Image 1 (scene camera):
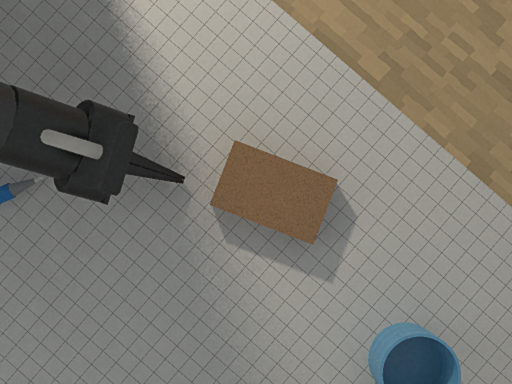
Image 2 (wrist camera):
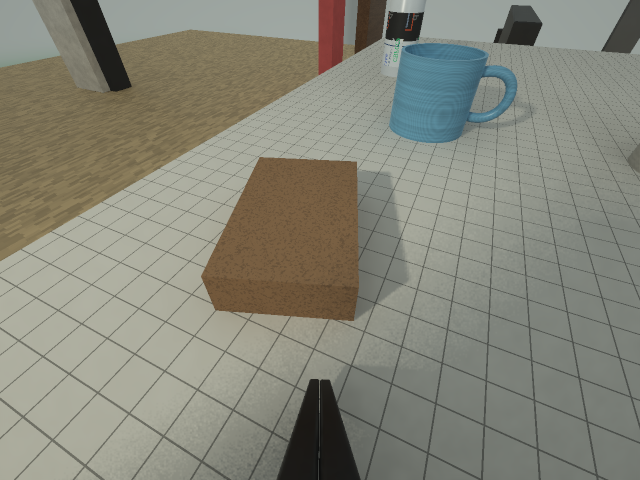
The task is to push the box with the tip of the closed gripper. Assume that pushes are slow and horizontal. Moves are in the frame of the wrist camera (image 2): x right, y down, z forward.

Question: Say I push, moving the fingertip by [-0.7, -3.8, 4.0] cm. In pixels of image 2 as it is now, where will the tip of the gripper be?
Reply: [307, 286]

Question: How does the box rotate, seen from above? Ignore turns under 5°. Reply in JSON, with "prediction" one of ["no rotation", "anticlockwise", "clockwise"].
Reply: {"prediction": "no rotation"}

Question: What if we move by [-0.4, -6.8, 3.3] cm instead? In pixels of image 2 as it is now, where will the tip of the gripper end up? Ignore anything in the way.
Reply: [312, 231]

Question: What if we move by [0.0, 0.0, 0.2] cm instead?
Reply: [319, 389]
